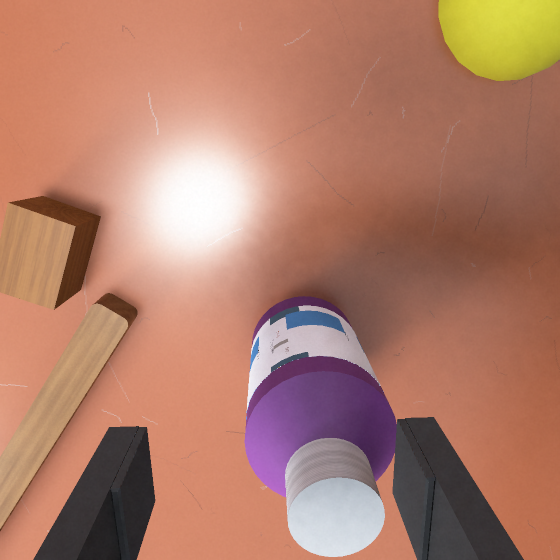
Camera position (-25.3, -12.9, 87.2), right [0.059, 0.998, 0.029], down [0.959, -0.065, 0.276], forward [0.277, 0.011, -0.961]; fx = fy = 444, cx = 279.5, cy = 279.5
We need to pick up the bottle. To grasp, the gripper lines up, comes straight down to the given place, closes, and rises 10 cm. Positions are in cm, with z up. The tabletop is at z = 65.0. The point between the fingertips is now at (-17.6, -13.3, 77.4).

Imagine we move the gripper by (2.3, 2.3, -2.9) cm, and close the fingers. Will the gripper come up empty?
No.

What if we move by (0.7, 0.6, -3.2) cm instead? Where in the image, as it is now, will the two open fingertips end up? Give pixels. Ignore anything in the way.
(196, 413) and (384, 408)

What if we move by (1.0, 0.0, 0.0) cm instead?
(157, 494) and (393, 485)

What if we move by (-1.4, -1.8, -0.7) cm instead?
(84, 407) and (322, 400)

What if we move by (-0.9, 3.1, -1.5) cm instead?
(267, 395) and (484, 388)

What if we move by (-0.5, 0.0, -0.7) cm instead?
(156, 432) and (387, 424)

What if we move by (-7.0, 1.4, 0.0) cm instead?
(170, 183) and (461, 177)

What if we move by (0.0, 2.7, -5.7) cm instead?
(258, 359) and (422, 355)
